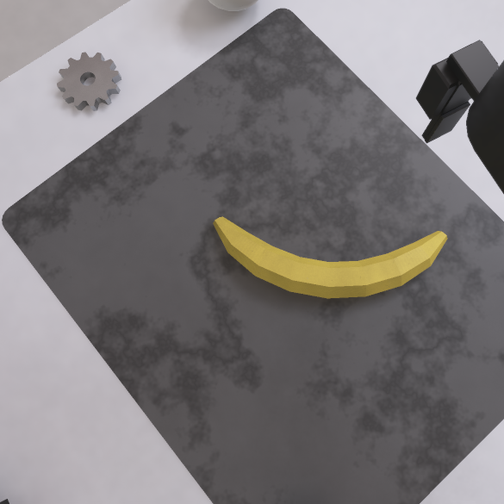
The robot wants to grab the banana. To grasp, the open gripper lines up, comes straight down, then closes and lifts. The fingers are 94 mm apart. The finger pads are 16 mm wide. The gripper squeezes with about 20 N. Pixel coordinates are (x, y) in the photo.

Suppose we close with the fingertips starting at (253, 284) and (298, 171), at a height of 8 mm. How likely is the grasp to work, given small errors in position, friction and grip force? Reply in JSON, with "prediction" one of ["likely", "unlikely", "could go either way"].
{"prediction": "could go either way"}
